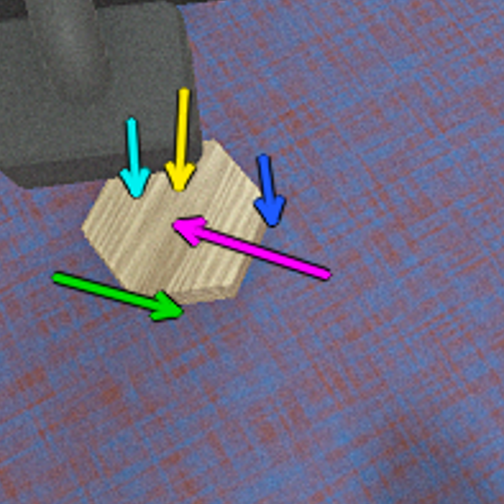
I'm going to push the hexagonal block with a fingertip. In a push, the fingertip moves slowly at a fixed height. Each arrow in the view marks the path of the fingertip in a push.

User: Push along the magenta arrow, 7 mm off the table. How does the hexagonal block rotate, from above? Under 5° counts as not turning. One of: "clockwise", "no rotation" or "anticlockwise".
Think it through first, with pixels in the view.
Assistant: The push goes from (326, 274) to (178, 225).
In the view, it goes mostly left.
The center of mass is at (178, 222).
The push's line passes through the center of mass.
Pushing left, through the center of mass, slides it with almost no turn.
Answer: no rotation
